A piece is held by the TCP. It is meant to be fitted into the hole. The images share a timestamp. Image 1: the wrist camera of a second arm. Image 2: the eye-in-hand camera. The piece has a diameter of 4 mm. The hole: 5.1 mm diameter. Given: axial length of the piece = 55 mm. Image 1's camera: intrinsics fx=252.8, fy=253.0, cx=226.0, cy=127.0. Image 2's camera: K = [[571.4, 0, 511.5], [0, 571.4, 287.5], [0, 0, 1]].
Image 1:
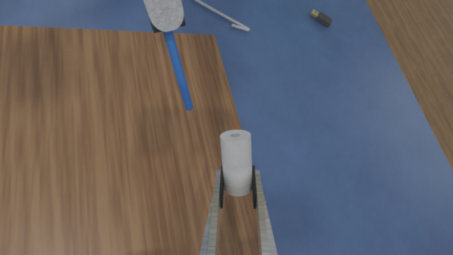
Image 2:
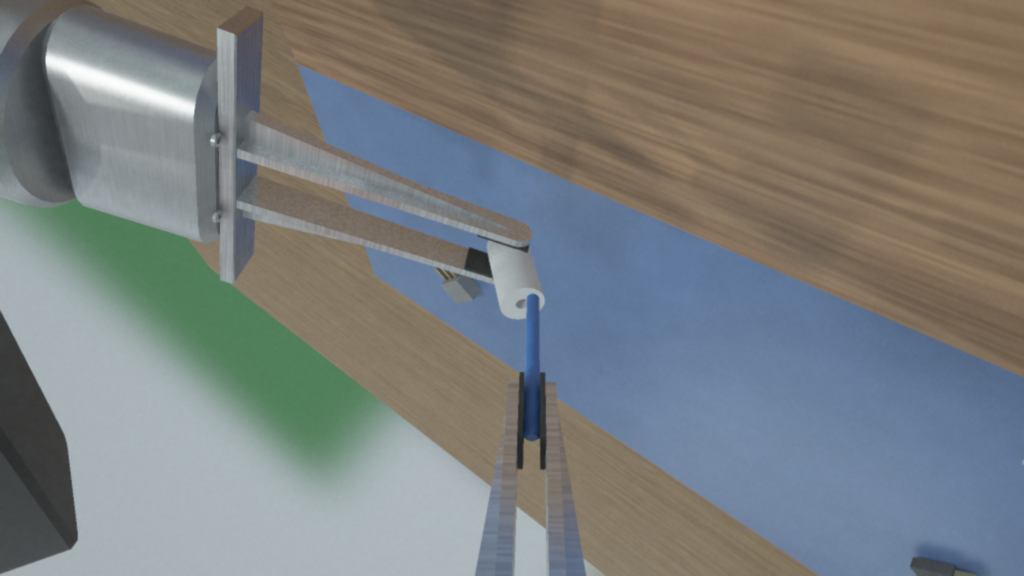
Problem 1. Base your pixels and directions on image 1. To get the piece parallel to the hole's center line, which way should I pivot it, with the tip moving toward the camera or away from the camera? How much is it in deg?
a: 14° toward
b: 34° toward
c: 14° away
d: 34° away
a

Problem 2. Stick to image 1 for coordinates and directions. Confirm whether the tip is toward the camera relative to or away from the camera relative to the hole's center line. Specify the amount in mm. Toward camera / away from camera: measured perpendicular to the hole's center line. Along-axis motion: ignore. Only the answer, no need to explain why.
toward, 5 mm

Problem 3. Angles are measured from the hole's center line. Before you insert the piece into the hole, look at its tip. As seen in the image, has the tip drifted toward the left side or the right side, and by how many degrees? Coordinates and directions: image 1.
The right side, 6 degrees

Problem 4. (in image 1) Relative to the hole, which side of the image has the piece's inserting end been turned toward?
Right
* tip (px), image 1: x=189, y=109
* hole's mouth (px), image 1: x=235, y=135
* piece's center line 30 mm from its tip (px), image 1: x=172, y=49
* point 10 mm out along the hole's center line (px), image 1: x=234, y=117
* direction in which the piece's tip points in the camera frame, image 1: [0.16, 0.81, 0.57]
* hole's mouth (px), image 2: x=522, y=304
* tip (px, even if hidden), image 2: x=532, y=297
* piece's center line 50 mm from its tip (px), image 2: x=531, y=420
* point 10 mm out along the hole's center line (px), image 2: x=527, y=324
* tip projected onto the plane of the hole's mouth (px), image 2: x=522, y=258
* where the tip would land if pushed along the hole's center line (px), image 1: x=193, y=143

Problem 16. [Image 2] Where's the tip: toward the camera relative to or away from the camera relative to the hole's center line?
toward

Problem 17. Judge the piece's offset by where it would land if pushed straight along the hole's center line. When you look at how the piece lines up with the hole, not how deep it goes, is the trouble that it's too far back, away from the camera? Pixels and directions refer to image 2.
No

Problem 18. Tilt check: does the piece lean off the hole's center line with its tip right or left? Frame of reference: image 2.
right

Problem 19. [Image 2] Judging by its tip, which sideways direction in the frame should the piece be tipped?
Left
